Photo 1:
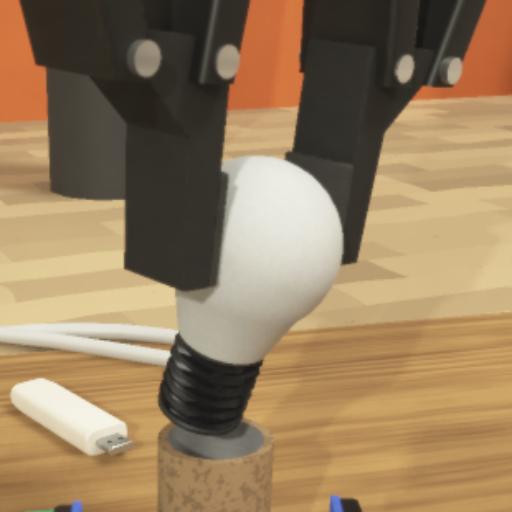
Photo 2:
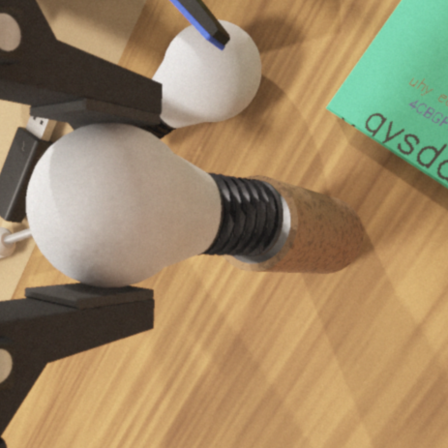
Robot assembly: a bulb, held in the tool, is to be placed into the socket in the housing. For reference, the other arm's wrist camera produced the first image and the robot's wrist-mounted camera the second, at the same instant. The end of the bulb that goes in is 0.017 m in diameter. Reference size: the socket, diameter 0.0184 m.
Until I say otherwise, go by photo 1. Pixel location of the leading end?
[198, 409]
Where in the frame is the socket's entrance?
[215, 437]
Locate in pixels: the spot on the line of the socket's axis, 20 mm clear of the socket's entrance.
[218, 338]
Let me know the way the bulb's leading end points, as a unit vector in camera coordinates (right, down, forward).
[-0.25, 0.79, 0.56]
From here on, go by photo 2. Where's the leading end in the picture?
[257, 218]
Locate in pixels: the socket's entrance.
[252, 223]
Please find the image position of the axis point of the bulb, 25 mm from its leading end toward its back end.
[160, 209]
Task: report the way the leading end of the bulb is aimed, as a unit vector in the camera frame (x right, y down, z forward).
[0.84, 0.05, 0.54]
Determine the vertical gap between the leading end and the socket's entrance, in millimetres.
4.8 mm
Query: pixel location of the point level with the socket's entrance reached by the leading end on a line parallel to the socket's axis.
[268, 220]
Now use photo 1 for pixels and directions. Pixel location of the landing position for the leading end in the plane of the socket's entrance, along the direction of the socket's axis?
[198, 432]
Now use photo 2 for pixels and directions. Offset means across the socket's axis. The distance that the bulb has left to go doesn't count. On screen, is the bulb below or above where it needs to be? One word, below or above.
above
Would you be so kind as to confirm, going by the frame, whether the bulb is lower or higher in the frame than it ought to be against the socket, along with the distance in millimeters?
Higher, 1.2 mm
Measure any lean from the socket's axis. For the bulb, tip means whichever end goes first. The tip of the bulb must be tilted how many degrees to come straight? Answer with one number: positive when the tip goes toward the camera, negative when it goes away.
-18°
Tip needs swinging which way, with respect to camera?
Away from the camera.
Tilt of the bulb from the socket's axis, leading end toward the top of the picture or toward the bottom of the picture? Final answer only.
Up
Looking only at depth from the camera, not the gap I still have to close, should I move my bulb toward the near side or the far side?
Toward the far side.
